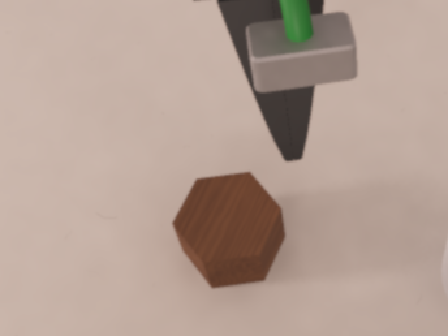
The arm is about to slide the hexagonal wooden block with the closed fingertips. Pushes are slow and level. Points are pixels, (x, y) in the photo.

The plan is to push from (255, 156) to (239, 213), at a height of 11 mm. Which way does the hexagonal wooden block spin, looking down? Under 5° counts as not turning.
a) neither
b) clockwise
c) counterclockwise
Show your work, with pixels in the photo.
In the photo, it goes mostly down.
The center of mass is at (230, 230). Projected to the push's height, it's at (232, 236).
The push's line passes through the center of mass.
Pushing down, through the center of mass, slides it with almost no turn.
Answer: a
